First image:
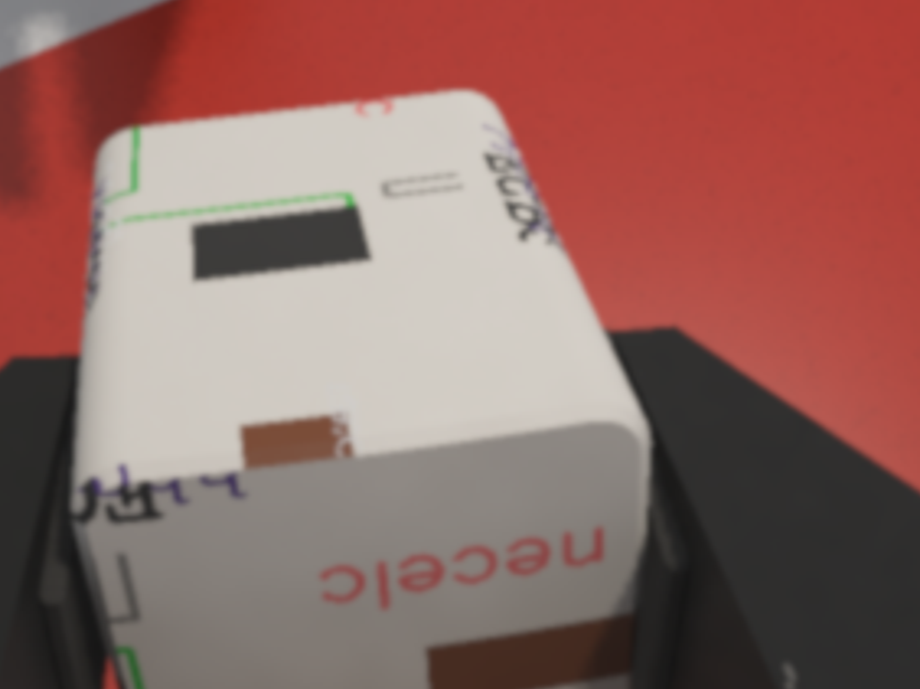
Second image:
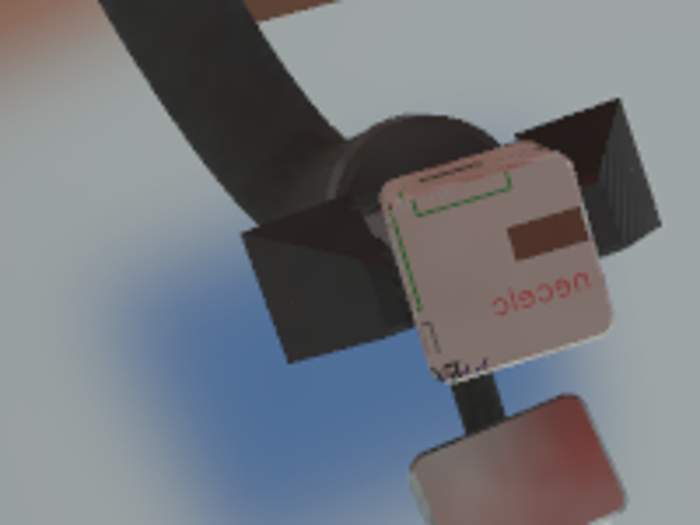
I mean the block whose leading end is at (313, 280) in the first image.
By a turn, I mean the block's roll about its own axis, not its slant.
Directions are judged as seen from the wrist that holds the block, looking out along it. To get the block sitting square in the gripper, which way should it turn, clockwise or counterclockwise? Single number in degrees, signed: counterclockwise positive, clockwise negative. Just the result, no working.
-3.0
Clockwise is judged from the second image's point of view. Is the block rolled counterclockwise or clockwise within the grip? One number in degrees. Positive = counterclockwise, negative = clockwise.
-3.0
